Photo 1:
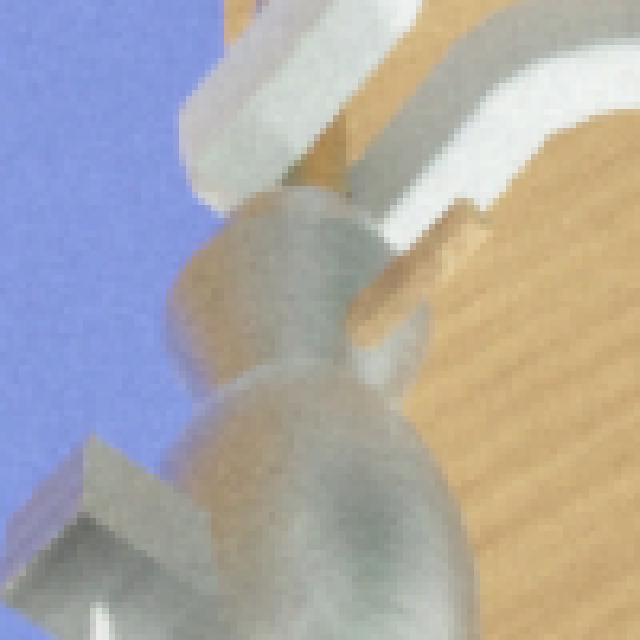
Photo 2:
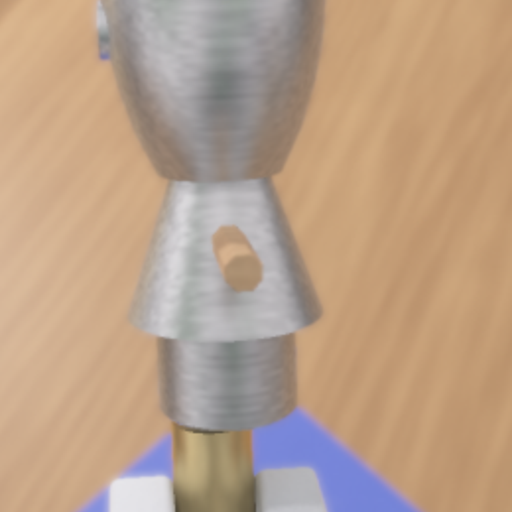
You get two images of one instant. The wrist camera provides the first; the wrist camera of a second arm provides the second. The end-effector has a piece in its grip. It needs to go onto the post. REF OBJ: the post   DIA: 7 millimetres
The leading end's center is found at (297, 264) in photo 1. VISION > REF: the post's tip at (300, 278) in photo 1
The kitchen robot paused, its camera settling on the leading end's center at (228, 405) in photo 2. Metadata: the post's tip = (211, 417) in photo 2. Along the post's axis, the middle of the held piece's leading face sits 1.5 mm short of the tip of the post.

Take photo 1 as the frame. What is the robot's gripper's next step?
Shift the piece 2 mm farther from the camera. Then guide it straight on.
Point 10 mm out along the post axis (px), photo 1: (300, 361)
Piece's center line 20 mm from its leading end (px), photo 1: (298, 440)
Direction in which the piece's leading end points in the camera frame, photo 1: [-0.03, -0.44, 0.90]
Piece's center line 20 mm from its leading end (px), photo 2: (219, 169)
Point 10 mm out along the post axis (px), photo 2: (206, 302)
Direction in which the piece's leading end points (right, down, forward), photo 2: [0.04, 1.00, 0.05]
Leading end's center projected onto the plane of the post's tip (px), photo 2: (229, 422)
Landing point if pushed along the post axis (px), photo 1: (297, 252)
